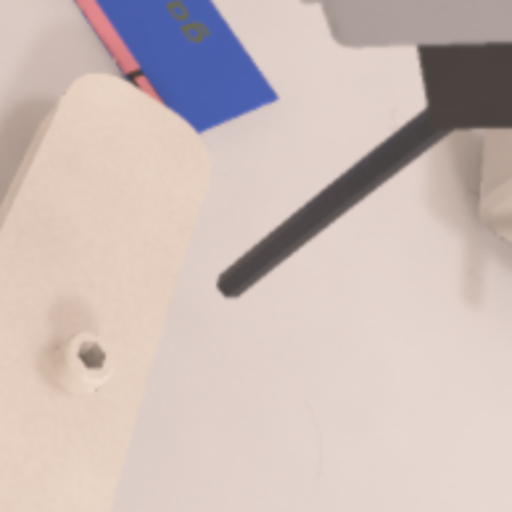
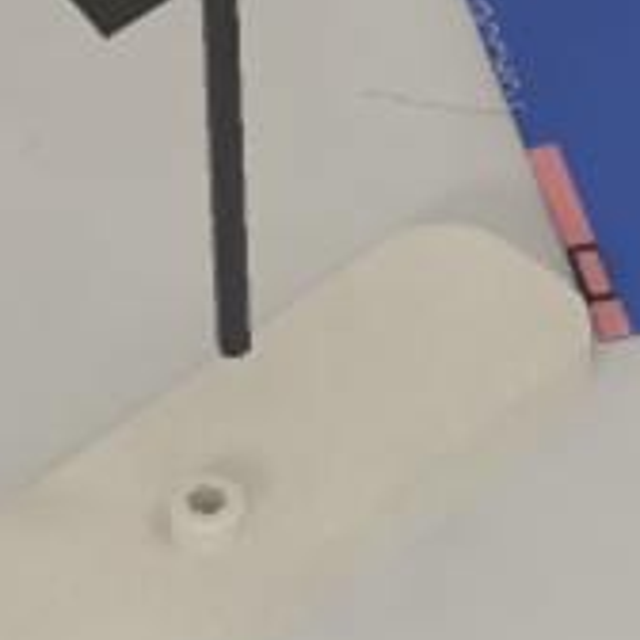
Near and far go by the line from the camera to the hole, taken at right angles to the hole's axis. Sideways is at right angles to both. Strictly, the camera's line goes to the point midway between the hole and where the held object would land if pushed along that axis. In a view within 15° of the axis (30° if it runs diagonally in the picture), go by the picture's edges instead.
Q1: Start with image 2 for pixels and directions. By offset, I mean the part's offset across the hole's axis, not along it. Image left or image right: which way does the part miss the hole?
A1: Image right
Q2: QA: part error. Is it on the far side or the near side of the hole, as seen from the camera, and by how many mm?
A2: Near side, 3 mm
